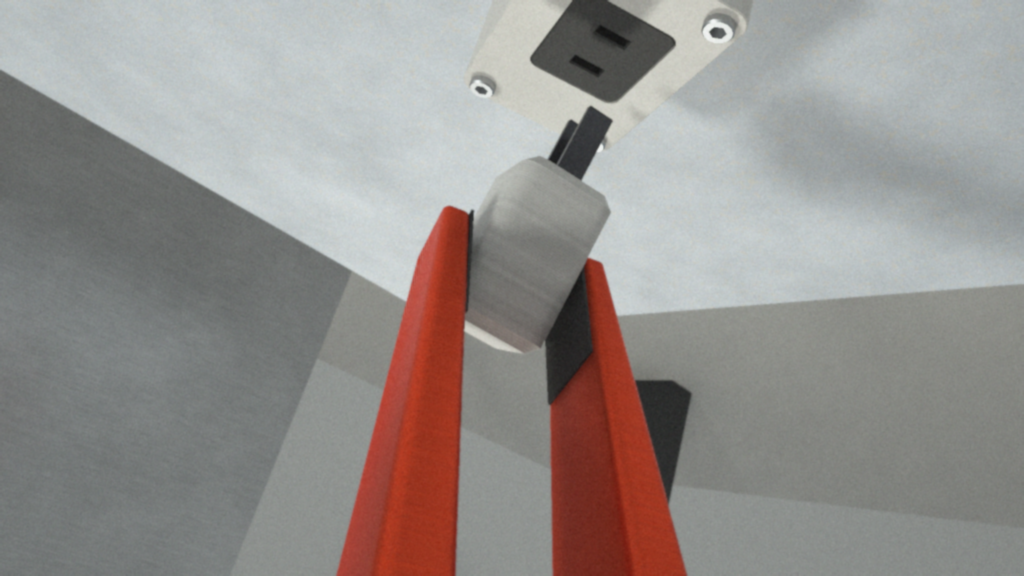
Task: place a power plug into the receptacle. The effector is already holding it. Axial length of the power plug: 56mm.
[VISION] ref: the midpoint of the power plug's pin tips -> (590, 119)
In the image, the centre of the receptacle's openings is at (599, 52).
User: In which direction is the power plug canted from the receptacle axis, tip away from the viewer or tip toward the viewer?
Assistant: Toward

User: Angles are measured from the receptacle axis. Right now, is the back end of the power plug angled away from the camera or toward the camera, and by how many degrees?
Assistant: Away from the camera, 11.7 degrees

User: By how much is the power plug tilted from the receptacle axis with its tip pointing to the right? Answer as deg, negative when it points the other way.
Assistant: 10.8

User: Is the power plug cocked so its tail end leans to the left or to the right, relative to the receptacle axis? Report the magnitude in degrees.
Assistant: 10.8° left

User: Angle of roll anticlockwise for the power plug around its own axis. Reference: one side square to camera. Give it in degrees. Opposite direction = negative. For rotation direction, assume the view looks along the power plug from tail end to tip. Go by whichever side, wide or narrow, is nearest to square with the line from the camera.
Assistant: -12.4

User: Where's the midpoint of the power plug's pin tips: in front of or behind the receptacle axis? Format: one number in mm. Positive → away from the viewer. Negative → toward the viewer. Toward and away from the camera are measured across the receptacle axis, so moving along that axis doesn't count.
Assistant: 4

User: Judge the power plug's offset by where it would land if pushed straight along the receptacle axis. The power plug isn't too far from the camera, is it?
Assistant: Yes, it is.

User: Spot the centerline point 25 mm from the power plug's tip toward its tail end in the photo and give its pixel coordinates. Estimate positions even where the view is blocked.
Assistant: (540, 212)

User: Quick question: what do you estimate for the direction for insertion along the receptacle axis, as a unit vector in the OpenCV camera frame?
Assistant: [0.28, -0.89, 0.36]

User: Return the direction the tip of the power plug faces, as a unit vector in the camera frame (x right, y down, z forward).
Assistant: [0.46, -0.87, 0.16]

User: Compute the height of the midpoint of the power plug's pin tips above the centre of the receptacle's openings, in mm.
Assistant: 16

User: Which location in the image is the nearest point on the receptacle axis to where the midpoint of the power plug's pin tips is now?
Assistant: (582, 107)

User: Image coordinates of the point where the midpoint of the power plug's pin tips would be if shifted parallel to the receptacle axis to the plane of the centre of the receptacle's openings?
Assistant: (606, 65)
